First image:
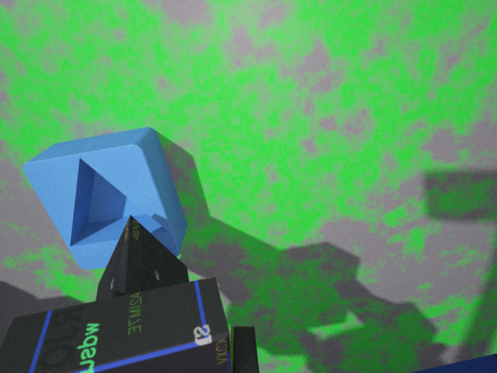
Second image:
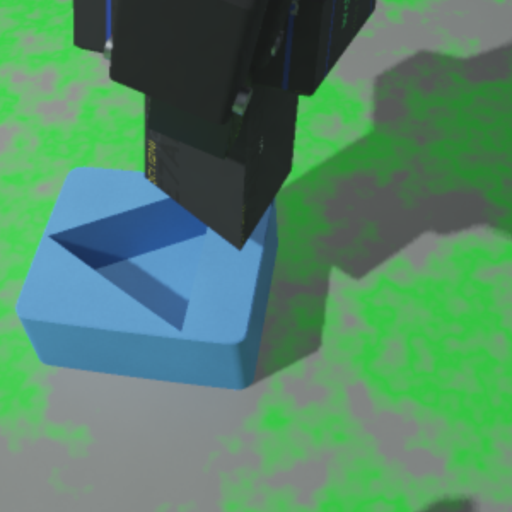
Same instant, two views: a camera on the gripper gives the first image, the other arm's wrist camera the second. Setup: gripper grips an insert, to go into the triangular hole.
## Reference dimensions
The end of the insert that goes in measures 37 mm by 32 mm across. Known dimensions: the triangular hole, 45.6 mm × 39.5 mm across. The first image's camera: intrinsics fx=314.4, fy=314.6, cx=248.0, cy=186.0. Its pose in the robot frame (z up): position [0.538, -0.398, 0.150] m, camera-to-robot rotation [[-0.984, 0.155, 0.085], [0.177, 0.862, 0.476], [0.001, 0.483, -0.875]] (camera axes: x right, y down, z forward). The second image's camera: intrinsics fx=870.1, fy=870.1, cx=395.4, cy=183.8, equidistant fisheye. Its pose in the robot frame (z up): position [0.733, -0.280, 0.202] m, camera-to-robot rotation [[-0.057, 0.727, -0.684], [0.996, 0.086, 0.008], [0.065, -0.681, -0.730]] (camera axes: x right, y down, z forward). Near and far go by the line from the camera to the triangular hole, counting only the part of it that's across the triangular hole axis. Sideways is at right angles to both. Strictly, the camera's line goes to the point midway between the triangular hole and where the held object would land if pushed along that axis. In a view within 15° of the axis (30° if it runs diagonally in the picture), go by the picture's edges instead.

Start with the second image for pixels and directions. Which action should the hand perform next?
Swing the insert's rear end 9° to the left and 13° nearer to the camera, pivoting on its tip. Turn it 10° anticlockwise, as seen from its rear end. Shift the insert 20.1 mm to the left and 3.6 mm nearer to the camera. Then guide it straight in.
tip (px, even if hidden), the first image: (140, 254)
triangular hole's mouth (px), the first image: (107, 214)
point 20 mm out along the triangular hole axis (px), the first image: (85, 245)
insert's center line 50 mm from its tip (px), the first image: (137, 368)
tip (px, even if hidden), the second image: (225, 201)
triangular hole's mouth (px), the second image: (148, 246)
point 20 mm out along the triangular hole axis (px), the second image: (135, 190)
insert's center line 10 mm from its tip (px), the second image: (226, 165)
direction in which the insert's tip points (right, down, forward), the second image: [-0.14, 0.84, 0.52]
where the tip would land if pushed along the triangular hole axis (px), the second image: (227, 220)
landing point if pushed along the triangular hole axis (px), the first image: (144, 244)
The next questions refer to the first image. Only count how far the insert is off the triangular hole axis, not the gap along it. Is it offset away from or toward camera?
Away
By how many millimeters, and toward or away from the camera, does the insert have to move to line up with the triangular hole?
5.9 mm toward the camera.
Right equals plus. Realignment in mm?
-19.6 mm
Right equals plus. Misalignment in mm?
19.6 mm
